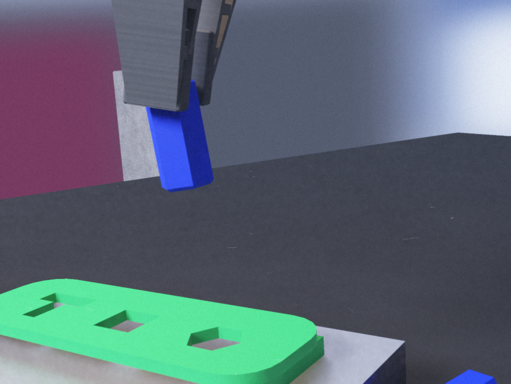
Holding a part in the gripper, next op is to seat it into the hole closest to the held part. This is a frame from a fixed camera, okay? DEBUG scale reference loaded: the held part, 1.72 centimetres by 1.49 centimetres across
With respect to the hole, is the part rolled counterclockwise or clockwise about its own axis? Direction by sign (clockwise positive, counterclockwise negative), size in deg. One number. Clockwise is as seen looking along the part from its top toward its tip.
-20
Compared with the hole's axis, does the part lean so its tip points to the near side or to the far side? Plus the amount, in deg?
2° to the near side
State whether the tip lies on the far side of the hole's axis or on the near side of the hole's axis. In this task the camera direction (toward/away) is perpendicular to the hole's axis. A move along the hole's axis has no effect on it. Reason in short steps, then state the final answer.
Tip at (188, 186), hole at (215, 338)
Gap along the axis ≈ 48.8 mm
Pushed straight in, it lands at (200, 335)
Its miss has a component of 4.0 px to the far side
Scale that way ≈ 1.19 px/mm
Offset = 4.0 / 1.19 = 3.4 mm
=> Far side
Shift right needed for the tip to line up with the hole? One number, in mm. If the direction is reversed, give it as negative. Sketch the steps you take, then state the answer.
Tip at (188, 186), hole at (215, 338)
Gap along the axis ≈ 48.8 mm
Pushed straight in, it lands at (200, 335)
Its miss has a component of 14.0 px left
Scale that way ≈ 3.13 px/mm
Offset = 14.0 / 3.13 = 4.5 mm
=> 4.5
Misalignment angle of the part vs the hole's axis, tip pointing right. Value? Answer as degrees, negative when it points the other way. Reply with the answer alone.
6
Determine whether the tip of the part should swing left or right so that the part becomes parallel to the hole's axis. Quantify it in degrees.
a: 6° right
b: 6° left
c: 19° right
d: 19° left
b
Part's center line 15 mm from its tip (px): (178, 139)
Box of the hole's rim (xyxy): [187, 327, 242, 350]
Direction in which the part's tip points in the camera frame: [0.18, 0.97, 0.16]
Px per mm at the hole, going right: 3.1
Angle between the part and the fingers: 18°
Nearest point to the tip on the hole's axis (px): (203, 187)
